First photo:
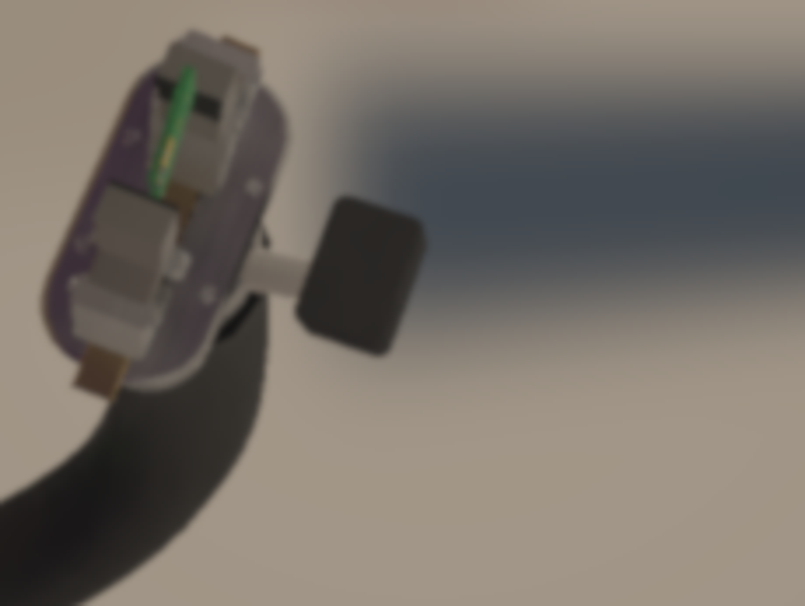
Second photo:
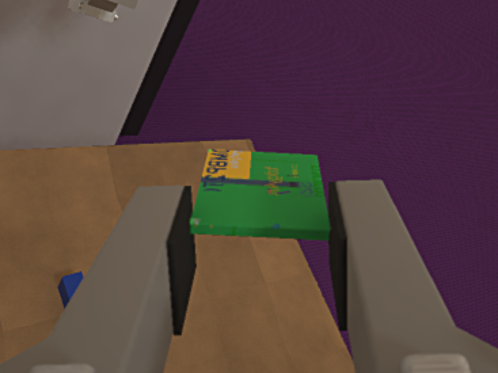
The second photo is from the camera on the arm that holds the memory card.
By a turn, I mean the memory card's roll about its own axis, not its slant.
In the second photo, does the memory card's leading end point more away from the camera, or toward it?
away
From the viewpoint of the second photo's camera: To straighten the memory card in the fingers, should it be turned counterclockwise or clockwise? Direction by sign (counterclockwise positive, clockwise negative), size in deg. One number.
5
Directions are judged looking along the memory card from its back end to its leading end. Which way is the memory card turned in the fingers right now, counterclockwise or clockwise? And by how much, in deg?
clockwise, 5°
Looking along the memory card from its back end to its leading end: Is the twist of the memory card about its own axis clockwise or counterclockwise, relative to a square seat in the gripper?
clockwise
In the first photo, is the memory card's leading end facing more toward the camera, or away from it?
toward
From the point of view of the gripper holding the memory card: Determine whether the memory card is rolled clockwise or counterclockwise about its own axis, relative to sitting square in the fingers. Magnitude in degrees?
clockwise, 5°
